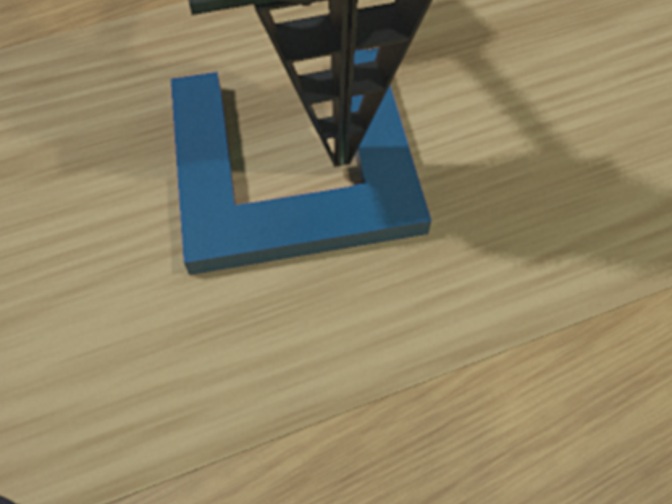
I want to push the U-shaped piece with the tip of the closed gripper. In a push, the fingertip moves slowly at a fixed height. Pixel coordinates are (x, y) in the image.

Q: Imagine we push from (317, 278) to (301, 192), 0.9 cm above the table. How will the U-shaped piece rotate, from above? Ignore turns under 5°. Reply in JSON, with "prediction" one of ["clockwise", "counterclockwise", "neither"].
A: {"prediction": "neither"}

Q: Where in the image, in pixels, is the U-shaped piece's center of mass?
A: (294, 167)
